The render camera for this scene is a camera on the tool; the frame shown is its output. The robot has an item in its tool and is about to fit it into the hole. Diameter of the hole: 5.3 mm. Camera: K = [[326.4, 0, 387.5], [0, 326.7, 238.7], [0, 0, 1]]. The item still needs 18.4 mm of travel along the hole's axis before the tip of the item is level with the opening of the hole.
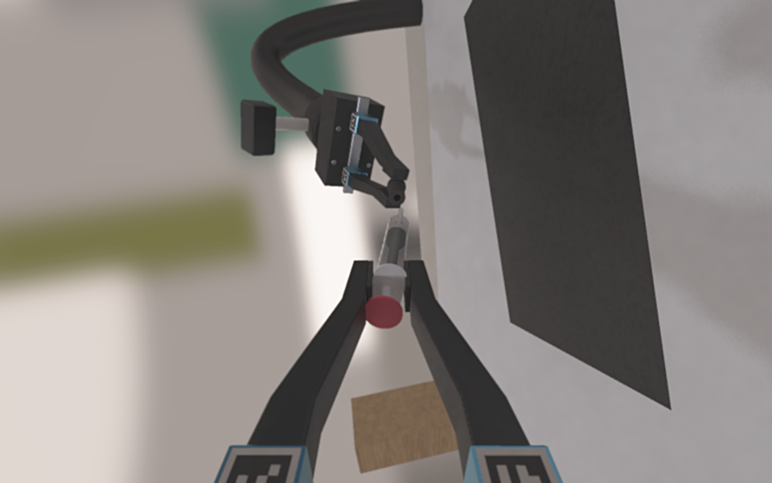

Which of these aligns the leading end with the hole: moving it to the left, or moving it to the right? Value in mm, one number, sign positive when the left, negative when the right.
2.2

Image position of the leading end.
(401, 209)

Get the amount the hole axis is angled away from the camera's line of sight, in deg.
20

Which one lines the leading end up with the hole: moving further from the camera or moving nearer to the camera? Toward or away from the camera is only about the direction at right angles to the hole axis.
nearer

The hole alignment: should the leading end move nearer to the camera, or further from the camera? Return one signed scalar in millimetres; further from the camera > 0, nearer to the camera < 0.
-1.9

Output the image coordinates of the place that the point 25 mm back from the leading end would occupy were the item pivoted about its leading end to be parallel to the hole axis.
(402, 224)

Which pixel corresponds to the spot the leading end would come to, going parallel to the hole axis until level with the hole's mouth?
(400, 200)

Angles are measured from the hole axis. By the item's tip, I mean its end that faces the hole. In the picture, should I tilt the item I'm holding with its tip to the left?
Yes

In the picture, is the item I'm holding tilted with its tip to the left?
No

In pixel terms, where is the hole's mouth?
(397, 197)

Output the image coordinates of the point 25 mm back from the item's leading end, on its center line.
(398, 224)
